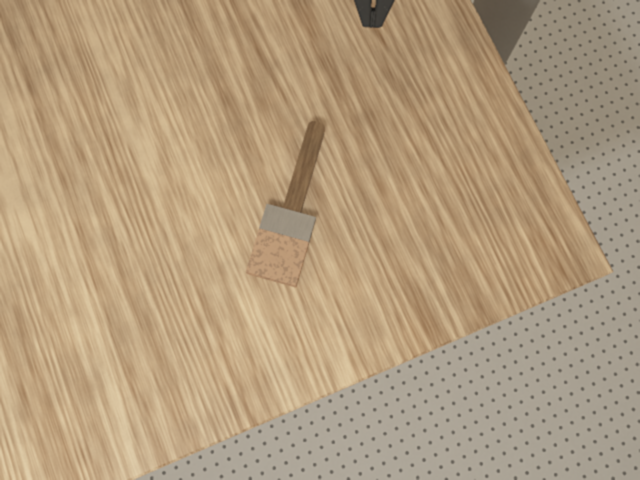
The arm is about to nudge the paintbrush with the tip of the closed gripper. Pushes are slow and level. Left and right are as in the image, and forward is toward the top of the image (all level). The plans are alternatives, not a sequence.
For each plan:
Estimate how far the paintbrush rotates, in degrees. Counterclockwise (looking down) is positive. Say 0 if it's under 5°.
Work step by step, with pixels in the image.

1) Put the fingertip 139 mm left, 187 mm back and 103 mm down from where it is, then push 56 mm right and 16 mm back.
Center of mass: (290, 216)
Path: (225, 252) to (282, 268)
Looking along the push, its line passes 53 mm right of the center of mass.
Pushing on the right turns it counterclockwise.
Answer: 23

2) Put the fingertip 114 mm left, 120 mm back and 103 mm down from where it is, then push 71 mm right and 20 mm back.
Center of mass: (290, 216)
Path: (252, 187) to (323, 206)
Looking along the push, its line passes 18 mm left of the center of mass.
Pushing on the left turns it clockwise.
Answer: -36

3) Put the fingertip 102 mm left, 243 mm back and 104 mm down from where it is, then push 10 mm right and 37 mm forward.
Center of mass: (290, 216)
Path: (261, 309) to (272, 272)
The line of the push goes through the center of mass.
That leaves almost no lever to turn it.
Answer: 0
